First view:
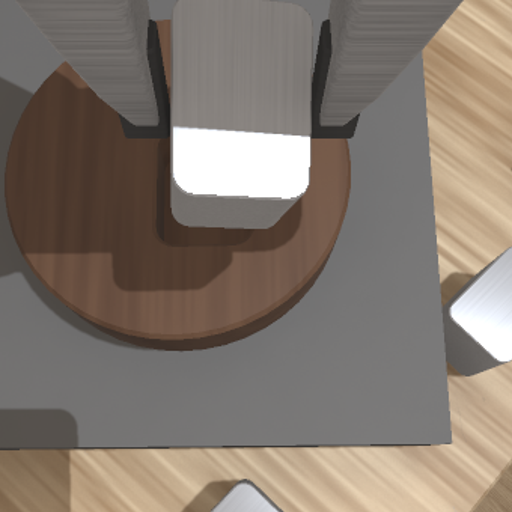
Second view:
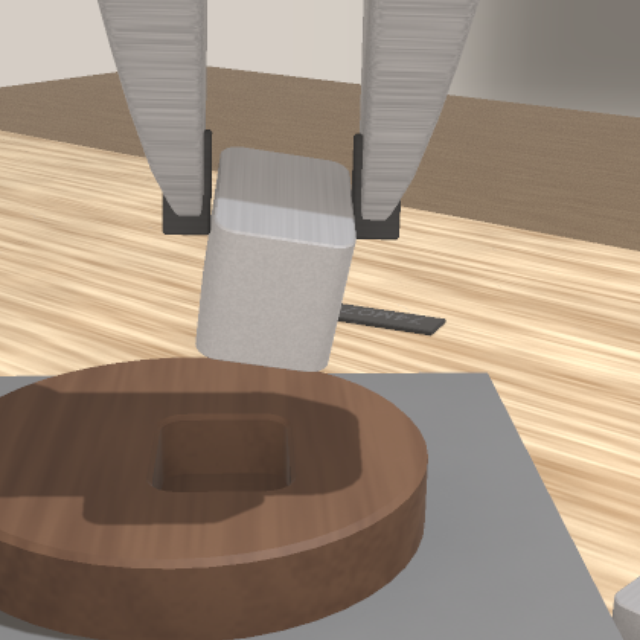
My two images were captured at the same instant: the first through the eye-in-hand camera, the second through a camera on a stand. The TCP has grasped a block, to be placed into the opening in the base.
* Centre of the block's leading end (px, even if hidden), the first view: [226, 152]
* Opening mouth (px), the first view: [203, 184]
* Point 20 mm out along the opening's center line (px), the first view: [197, 151]
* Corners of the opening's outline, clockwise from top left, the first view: [157, 128], [250, 126], [251, 241], [155, 243]
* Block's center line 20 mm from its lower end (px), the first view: [235, 123]
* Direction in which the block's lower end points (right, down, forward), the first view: [-0.13, -0.09, 0.99]
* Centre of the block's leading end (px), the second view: [262, 316]
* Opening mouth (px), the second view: [222, 449]
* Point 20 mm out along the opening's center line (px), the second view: [221, 378]
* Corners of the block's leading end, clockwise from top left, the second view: [205, 264], [322, 281], [326, 374], [195, 356]
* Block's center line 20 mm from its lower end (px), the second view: [276, 243]
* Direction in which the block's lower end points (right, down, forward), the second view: [-0.17, 0.81, 0.57]
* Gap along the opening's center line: 41.3 mm
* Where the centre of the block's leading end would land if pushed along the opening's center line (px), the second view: [263, 474]
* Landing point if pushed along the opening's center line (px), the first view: [232, 221]
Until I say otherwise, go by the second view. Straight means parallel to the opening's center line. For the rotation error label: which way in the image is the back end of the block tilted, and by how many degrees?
Right, 9°
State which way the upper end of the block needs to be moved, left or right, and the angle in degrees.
Left, 9 degrees
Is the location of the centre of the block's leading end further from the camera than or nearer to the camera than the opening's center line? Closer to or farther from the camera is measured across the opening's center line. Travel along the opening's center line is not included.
Nearer
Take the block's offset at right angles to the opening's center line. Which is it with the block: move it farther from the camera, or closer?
Move it farther from the camera, 14.6 mm.
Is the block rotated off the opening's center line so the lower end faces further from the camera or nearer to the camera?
Further
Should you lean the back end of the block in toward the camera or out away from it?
away
